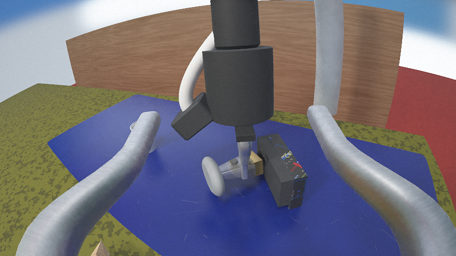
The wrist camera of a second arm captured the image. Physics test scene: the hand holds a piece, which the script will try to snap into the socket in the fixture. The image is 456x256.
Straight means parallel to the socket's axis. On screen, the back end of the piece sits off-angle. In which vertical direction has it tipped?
Down
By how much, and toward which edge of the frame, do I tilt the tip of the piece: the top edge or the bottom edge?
7° toward the bottom edge
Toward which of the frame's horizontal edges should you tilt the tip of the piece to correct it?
Toward the bottom edge
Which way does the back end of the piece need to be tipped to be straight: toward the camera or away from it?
The back end needs to be tipped away from the camera.
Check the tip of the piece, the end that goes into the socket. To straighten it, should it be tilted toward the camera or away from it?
Toward the camera
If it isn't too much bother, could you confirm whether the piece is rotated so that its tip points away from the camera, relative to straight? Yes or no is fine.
Yes
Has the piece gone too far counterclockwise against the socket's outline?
Yes
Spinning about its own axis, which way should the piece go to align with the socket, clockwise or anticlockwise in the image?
It should go clockwise.
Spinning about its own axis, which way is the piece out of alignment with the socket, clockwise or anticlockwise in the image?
It's out anticlockwise.
